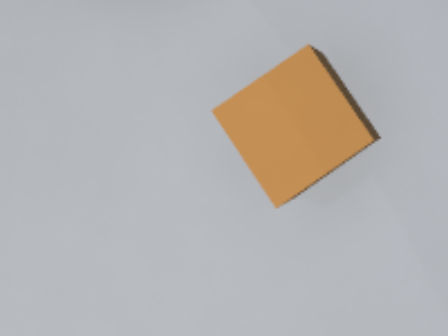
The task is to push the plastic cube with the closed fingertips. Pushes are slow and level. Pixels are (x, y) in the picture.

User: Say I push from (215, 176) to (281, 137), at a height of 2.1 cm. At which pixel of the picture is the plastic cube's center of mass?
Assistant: (301, 125)

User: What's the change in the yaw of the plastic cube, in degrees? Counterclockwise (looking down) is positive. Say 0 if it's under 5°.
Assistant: 0
